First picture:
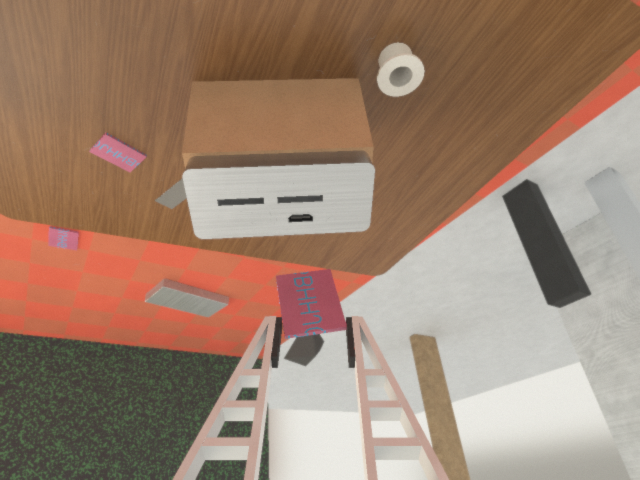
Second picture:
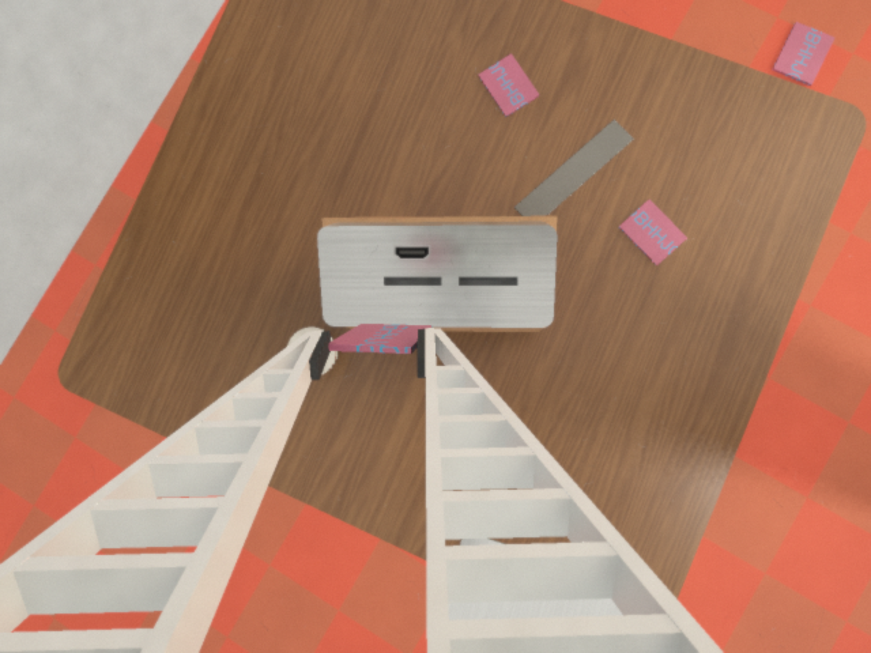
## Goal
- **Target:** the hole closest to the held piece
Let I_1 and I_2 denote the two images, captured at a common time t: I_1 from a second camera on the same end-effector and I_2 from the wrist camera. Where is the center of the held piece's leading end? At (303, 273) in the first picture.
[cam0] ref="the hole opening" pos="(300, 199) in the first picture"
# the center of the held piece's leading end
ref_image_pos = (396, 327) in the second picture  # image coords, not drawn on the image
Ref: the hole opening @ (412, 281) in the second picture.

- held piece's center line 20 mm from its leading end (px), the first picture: (311, 308)
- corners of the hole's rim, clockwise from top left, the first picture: (277, 197), (322, 195), (322, 201), (277, 203)
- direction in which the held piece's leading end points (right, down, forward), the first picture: [-0.18, -0.65, 0.74]
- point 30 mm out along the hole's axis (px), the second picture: (404, 296)
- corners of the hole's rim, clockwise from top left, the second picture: (383, 276), (441, 276), (441, 285), (384, 285)
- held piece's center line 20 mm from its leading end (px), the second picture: (380, 339)
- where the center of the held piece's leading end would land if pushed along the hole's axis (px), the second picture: (417, 286)
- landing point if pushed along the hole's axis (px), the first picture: (296, 196)
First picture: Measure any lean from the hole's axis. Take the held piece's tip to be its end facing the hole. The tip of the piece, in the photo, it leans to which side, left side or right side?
left
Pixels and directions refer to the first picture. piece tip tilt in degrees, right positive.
-5
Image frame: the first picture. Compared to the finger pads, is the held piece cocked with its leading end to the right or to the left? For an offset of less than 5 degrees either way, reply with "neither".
left
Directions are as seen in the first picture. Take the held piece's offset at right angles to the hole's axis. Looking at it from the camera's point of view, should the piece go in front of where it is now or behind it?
behind
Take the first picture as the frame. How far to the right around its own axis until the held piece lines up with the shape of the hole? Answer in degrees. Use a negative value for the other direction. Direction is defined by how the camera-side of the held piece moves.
0
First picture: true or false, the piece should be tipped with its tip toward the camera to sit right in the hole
false
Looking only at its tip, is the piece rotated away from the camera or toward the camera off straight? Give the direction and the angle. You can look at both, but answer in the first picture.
Toward the camera, 5°
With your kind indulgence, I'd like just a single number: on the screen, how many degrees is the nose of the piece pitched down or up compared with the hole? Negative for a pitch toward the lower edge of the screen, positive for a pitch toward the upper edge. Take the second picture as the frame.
-5°
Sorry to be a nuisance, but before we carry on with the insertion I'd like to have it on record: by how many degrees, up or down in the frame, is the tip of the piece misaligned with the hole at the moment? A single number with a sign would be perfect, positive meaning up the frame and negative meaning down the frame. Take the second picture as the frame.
-5°
